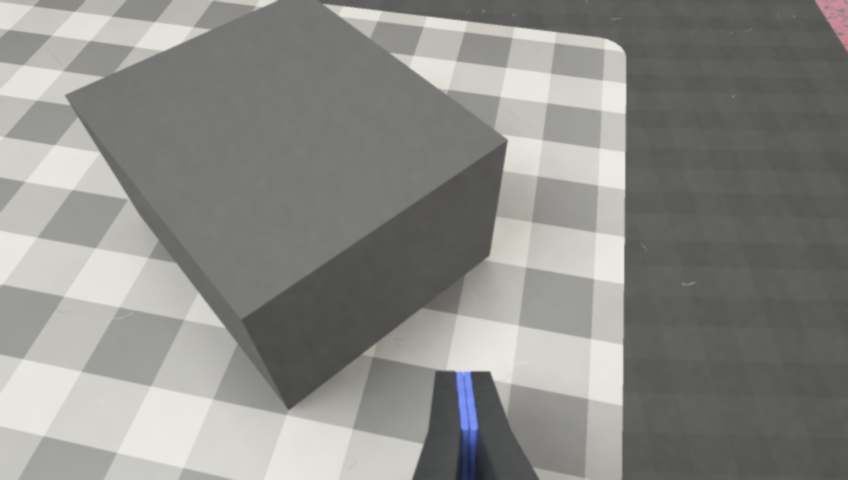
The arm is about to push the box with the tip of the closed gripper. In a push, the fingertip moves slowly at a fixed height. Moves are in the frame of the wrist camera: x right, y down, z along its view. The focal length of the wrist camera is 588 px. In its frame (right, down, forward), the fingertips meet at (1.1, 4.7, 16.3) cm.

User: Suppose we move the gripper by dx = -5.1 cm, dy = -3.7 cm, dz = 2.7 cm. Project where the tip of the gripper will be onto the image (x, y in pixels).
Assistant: (297, 270)

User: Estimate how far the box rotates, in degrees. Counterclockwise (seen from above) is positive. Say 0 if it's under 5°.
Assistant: -14

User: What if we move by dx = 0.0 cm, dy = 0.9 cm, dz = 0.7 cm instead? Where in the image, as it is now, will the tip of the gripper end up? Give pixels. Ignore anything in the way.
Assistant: (460, 433)

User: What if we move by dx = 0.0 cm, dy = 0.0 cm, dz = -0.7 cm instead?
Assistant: (463, 416)
